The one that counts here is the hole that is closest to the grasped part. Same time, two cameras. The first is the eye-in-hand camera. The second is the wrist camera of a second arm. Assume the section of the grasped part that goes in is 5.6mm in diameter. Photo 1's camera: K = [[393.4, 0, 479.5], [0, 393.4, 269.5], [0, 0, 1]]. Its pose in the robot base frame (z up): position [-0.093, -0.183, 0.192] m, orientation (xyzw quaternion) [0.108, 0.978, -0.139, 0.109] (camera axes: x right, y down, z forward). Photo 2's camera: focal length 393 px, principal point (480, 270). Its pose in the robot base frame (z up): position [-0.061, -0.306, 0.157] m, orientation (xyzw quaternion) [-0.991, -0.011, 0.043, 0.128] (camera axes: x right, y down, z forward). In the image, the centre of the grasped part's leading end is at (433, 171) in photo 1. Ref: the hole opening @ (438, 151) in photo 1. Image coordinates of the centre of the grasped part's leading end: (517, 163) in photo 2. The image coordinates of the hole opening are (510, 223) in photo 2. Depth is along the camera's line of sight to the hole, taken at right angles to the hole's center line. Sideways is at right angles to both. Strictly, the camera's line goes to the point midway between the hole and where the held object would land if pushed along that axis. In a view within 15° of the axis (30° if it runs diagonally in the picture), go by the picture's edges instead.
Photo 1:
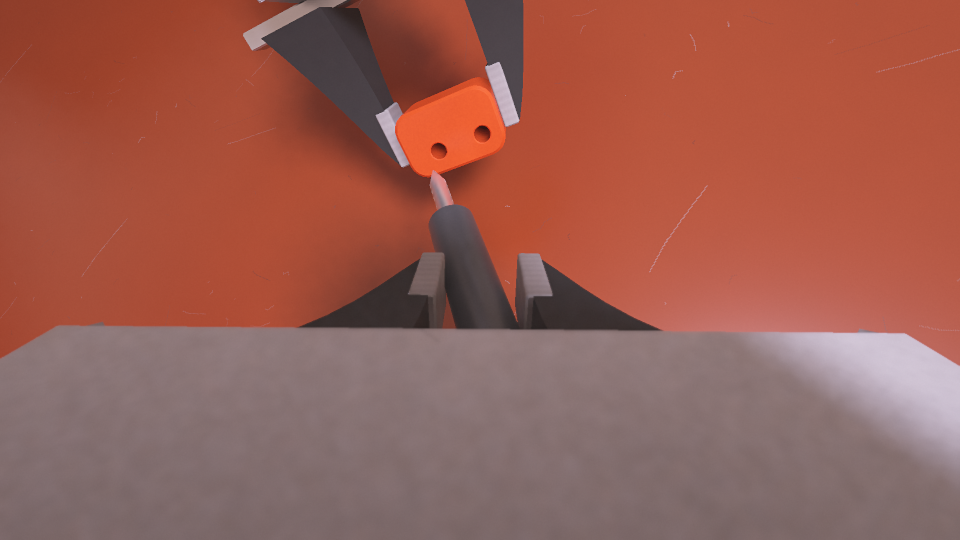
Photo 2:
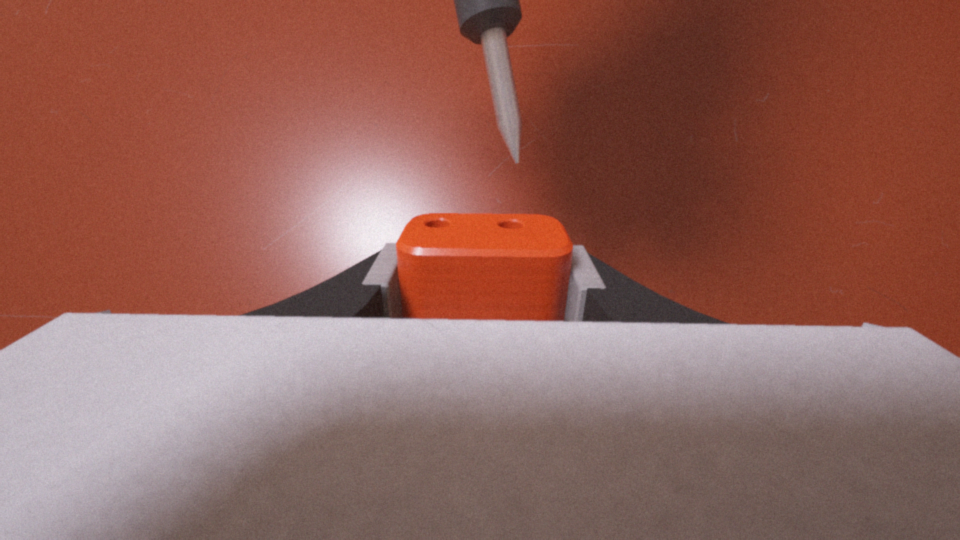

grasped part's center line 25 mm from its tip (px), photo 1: (448, 213)
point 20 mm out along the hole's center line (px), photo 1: (429, 169)
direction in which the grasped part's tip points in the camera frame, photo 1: [-0.26, -0.69, 0.68]
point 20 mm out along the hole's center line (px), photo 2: (515, 136)
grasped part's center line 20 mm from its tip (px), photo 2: (499, 72)
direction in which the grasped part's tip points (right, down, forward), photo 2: [0.20, 0.97, 0.14]
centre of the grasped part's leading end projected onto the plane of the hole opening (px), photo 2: (514, 220)
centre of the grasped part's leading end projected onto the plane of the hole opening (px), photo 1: (439, 158)
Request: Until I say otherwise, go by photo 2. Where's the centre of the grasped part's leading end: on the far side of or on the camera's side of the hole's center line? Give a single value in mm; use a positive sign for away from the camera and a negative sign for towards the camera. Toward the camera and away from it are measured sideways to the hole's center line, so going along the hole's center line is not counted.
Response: +2.7
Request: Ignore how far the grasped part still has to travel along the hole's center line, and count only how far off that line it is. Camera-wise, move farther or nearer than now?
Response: Nearer
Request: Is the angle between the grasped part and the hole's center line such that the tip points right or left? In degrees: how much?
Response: 14° right
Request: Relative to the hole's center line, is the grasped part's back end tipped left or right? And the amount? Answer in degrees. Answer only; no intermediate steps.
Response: 14° left
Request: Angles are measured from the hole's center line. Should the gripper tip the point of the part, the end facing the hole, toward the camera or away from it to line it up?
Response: Away from it
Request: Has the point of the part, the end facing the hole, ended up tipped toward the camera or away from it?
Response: Toward the camera
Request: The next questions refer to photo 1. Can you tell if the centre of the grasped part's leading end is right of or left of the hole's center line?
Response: right
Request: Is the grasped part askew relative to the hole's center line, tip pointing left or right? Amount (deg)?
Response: 22° left
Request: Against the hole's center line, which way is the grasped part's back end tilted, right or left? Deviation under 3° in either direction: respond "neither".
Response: right
